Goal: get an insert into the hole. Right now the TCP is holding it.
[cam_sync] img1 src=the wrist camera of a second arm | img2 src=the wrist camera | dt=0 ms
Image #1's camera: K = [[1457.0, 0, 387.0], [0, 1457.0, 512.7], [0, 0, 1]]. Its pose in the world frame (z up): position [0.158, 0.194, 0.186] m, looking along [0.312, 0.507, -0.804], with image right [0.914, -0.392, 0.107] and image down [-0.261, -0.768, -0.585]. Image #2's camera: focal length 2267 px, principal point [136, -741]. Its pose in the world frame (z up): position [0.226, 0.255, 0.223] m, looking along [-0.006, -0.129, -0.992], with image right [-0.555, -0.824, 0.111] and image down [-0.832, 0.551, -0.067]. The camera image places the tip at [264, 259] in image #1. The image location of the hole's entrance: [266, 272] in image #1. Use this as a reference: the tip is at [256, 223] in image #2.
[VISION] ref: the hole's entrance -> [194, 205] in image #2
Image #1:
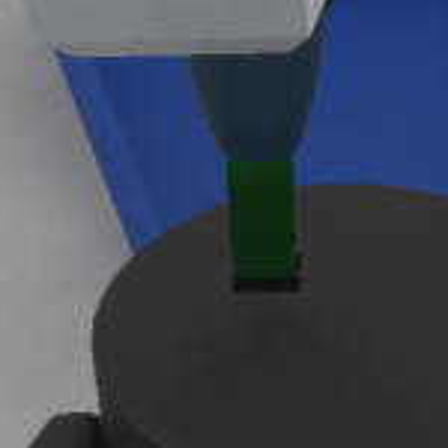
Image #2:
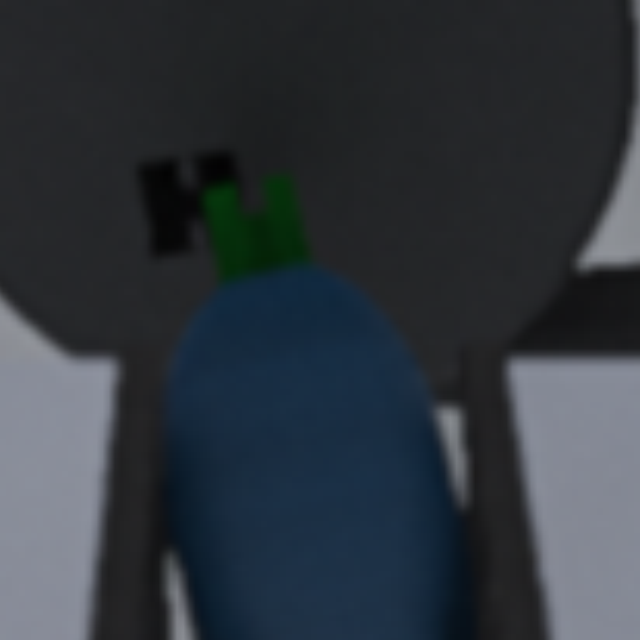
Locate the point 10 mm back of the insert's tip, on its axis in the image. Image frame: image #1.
[258, 132]
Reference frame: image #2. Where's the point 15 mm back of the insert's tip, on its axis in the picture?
[290, 394]
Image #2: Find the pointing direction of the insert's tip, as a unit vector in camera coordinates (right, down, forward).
[-0.04, -0.03, 1.00]
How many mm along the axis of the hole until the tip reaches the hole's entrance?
3.1 mm
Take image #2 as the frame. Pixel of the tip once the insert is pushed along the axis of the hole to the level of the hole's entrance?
[256, 192]
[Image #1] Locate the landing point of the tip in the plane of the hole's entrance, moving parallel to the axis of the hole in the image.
[266, 297]
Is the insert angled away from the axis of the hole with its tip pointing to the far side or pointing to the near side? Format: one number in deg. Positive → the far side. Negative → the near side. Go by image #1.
5
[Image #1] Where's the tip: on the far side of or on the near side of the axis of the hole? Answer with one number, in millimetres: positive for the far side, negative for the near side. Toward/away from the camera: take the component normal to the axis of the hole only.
-3.1
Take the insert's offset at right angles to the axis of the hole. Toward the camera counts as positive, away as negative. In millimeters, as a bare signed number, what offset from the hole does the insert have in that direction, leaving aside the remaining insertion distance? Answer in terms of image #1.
3.1
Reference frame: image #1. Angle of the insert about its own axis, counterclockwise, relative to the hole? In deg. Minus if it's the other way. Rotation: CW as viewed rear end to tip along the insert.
2
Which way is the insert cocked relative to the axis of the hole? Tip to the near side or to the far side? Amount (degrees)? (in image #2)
1° to the far side
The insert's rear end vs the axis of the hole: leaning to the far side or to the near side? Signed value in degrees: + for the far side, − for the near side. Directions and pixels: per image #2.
-1
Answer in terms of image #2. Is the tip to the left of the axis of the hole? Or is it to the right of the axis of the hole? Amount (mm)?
3.0 mm right
